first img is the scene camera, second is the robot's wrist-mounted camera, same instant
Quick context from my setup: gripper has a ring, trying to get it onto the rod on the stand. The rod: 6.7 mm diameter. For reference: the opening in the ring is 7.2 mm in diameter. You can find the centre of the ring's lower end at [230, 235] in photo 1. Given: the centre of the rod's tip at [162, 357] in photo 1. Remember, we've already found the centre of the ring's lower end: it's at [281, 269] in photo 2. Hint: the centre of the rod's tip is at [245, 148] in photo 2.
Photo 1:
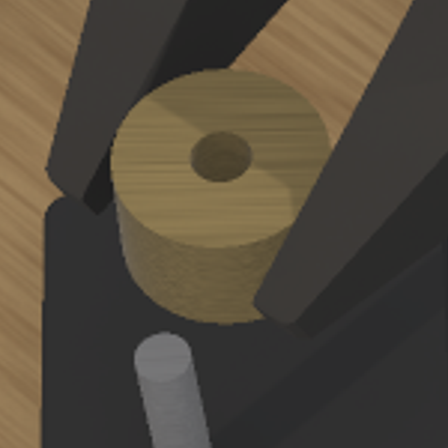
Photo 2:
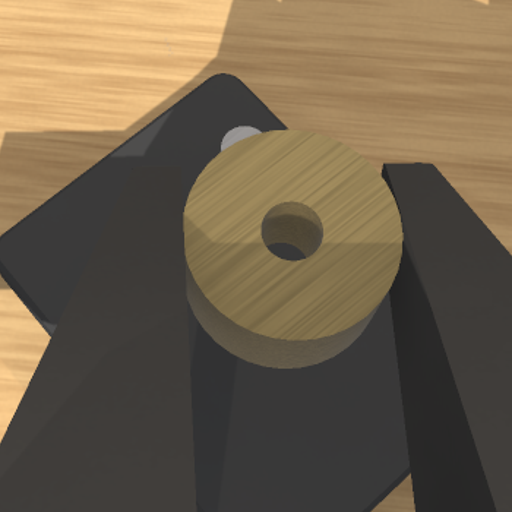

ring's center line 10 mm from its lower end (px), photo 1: [224, 187]
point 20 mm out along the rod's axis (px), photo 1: [142, 264]
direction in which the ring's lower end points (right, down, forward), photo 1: [-0.02, 0.59, 0.81]
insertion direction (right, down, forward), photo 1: [0.02, 0.57, 0.82]
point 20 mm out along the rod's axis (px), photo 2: [255, 79]
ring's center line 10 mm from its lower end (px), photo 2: [287, 246]
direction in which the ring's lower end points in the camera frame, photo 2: [0.02, 0.41, 0.91]
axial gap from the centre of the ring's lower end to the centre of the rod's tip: 1 mm
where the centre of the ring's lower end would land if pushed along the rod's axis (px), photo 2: [281, 271]
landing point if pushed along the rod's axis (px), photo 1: [230, 238]
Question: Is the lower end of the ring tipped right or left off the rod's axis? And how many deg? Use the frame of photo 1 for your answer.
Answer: left, 2.4°
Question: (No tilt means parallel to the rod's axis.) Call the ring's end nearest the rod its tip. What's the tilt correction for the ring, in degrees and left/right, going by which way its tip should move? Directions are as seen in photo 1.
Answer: 2.4° right
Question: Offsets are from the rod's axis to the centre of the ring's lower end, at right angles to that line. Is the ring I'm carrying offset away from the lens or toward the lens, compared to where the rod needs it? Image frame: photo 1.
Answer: It's offset away from the lens.
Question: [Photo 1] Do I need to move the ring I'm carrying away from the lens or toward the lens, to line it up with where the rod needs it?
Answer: I need to move it toward the lens.
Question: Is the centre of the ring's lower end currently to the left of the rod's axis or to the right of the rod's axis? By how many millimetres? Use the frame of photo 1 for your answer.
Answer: right, 11 mm
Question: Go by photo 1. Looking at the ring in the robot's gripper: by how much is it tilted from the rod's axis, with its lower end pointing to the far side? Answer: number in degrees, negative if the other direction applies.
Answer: -0.7
